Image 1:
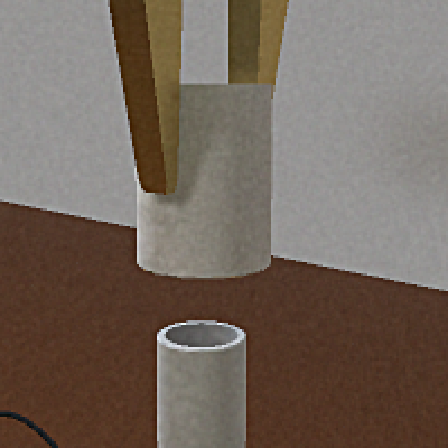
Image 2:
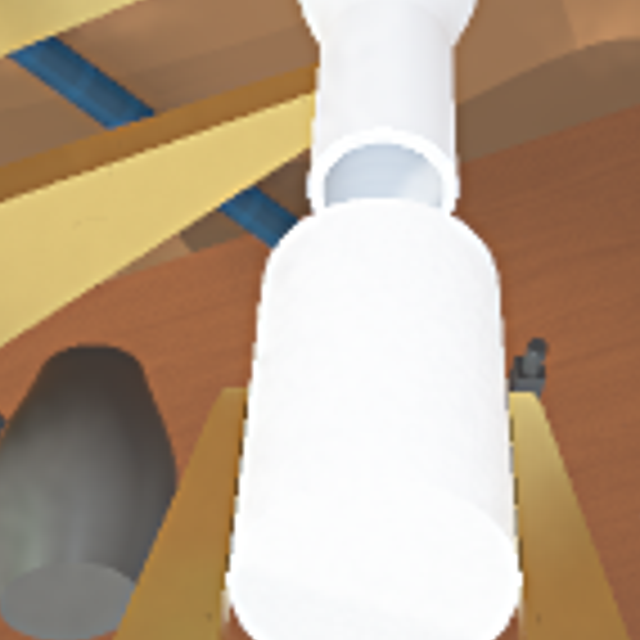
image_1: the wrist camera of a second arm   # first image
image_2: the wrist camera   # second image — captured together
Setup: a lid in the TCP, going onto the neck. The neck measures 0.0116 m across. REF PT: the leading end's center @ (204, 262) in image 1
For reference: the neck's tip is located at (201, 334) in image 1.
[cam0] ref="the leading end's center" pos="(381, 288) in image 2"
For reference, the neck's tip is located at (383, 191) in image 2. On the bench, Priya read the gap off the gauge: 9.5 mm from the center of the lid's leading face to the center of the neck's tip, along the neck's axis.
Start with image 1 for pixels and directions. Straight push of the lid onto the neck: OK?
Yes. It's lined up and straight, so guide it straight on.
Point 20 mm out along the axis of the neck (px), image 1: (201, 180)
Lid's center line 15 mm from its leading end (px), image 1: (203, 144)
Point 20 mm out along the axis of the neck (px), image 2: (378, 407)
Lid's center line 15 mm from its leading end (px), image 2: (376, 471)
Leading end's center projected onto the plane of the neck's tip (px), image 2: (383, 195)
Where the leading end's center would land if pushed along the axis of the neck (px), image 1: (204, 335)
